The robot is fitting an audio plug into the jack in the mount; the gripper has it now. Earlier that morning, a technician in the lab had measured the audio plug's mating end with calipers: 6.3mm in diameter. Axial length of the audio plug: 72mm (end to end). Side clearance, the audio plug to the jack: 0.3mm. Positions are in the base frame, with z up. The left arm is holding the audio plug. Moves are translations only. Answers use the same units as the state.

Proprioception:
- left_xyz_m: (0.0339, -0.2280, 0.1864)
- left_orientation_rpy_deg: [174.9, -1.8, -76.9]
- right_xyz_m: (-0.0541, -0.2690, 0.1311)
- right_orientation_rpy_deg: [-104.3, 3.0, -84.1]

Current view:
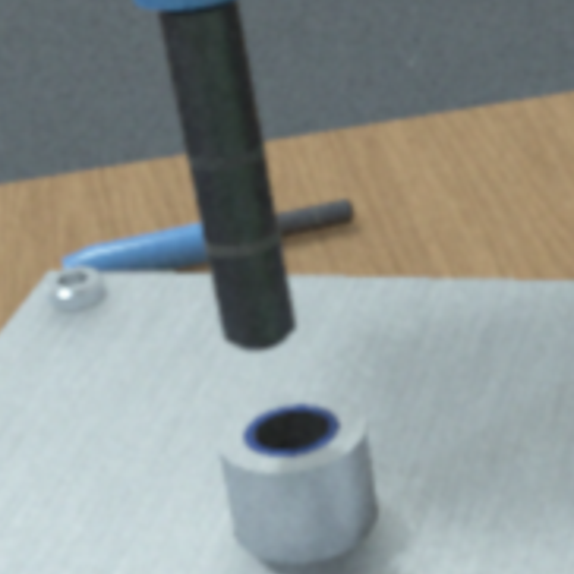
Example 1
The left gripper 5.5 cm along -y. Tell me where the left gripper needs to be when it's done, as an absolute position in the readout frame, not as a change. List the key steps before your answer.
Now at (0.0339, -0.2280, 0.1864)
Move by (0.0000, -0.0550, 0.0000)
x: 0.0339 + 0.0000 = 0.0339
y: -0.2280 - 0.0550 = -0.2830
z: 0.1864 + 0.0000 = 0.1864
Answer: (0.0339, -0.2830, 0.1864)
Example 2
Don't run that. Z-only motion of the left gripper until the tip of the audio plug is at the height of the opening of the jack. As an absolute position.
(0.0339, -0.2280, 0.1760)
